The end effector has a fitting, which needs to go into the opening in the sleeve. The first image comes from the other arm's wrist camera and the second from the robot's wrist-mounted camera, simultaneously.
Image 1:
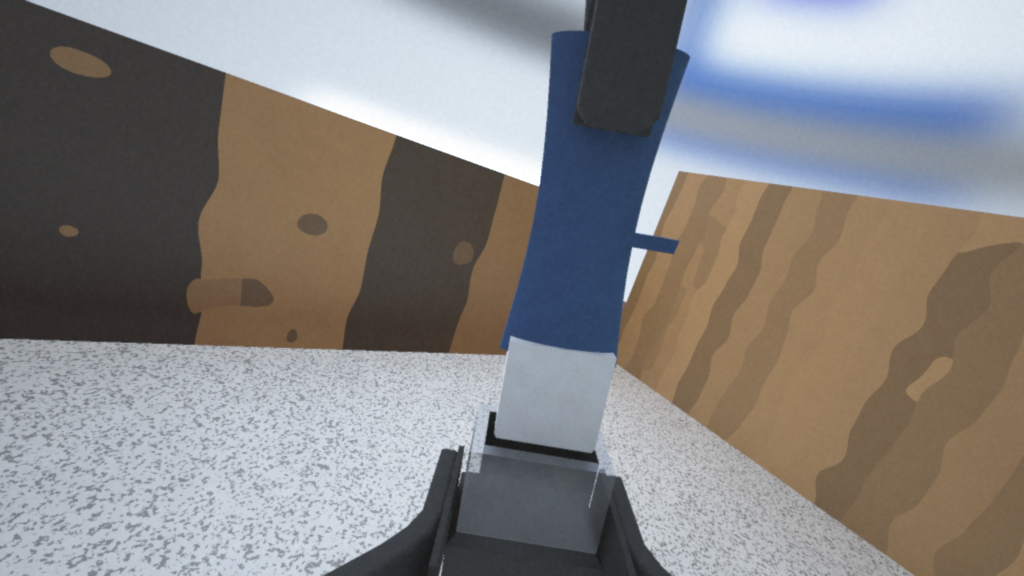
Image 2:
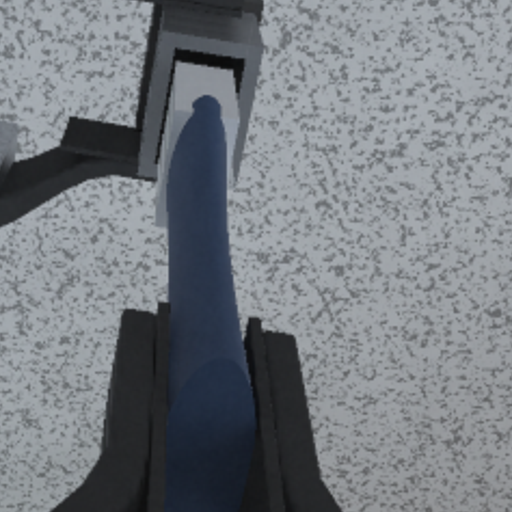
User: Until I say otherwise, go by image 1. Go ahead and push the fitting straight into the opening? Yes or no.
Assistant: Yes. It's lined up and straight, so guide it straight in.

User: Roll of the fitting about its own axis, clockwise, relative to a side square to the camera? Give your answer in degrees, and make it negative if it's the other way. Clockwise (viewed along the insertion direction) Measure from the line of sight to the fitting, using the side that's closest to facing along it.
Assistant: -10

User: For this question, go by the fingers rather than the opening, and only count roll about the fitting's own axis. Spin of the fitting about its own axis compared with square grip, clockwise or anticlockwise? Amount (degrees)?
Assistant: 0 degrees
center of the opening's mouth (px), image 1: [540, 435]
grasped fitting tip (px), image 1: [542, 431]
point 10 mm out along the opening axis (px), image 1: [549, 390]
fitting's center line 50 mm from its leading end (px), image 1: [595, 171]
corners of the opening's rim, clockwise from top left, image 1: [489, 411], [588, 427], [599, 463], [484, 444]
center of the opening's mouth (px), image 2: [199, 112]
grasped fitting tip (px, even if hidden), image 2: [194, 116]
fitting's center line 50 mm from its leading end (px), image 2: [199, 316]
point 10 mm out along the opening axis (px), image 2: [200, 140]
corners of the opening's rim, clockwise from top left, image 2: [174, 47], [246, 59], [223, 175], [154, 164]
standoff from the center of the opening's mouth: 1 mm
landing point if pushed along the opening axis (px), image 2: [194, 112]
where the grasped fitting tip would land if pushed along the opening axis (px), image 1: [541, 437]

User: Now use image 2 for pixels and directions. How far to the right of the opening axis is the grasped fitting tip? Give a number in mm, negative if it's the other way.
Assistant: -1

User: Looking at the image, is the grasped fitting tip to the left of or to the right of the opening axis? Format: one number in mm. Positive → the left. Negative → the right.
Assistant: 1
